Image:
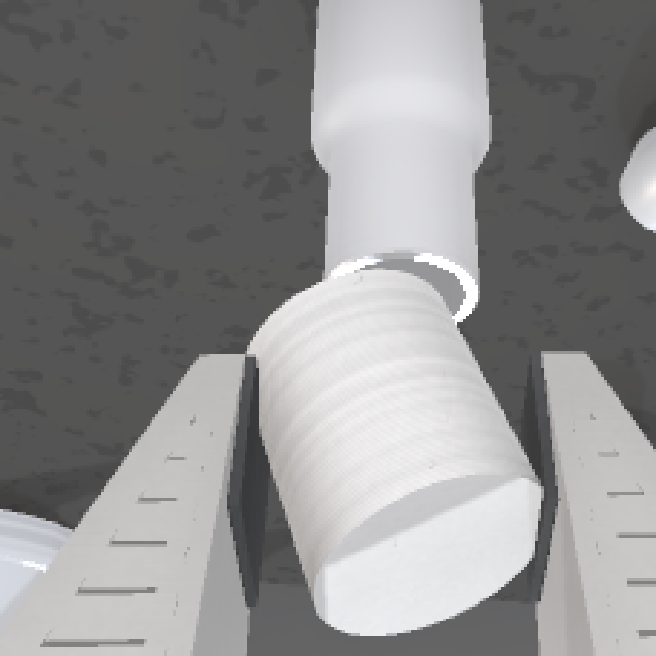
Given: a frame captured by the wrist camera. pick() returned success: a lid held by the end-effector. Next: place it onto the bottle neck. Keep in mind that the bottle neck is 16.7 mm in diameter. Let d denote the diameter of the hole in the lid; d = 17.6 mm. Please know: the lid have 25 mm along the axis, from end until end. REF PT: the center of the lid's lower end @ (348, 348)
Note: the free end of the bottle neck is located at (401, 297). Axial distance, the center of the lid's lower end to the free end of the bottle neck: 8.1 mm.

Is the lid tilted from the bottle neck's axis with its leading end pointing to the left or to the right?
left
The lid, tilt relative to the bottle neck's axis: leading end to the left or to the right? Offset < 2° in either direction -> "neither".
left
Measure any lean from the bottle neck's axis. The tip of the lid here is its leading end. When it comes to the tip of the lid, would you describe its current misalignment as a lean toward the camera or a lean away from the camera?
Away
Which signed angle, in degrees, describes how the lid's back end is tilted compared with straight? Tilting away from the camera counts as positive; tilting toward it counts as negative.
-10°
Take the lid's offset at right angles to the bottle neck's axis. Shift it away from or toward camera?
Away
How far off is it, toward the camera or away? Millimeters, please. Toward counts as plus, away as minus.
+3 mm
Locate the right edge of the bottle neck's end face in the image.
(479, 297)
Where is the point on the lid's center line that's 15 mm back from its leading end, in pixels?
(397, 467)
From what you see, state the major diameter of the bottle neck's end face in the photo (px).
156 px
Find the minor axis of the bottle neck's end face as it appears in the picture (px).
89 px
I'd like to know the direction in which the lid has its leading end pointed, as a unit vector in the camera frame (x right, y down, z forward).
[-0.36, -0.59, 0.72]
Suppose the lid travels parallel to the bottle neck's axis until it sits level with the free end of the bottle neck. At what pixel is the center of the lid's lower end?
(350, 280)
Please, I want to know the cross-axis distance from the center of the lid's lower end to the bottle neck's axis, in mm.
6 mm
